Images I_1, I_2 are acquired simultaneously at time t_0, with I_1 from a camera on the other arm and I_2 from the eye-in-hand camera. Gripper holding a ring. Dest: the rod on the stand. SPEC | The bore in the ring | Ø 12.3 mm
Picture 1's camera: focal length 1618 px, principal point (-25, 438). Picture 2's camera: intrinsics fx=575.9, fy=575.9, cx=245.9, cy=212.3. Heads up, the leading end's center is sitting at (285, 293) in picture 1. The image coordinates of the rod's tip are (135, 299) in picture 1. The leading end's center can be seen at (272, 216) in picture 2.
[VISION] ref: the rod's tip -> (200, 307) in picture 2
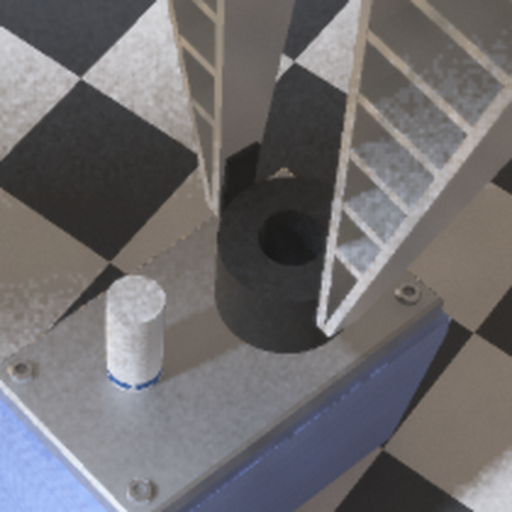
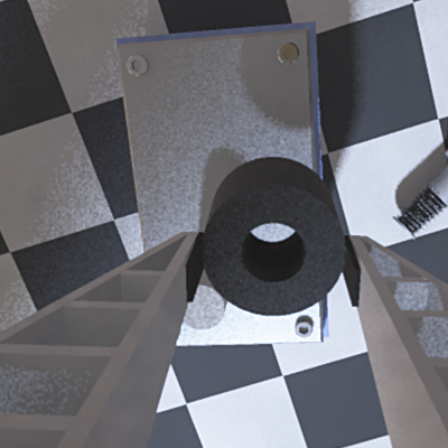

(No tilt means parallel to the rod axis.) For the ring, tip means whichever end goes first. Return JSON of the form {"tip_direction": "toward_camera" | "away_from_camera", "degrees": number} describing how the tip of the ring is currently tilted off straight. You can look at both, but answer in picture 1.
{"tip_direction": "away_from_camera", "degrees": 5.2}

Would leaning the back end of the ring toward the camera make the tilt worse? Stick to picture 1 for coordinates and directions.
Yes

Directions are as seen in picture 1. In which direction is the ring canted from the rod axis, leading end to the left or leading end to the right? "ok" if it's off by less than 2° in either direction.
ok
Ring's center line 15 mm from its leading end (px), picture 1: (290, 252)
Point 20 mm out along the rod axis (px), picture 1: (136, 236)
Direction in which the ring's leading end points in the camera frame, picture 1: [0.11, 0.44, 0.89]
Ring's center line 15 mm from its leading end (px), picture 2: (273, 243)
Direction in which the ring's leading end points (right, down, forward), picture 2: [0.04, -0.35, 0.94]
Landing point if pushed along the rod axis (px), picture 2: (272, 214)
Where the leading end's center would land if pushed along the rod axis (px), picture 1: (284, 297)
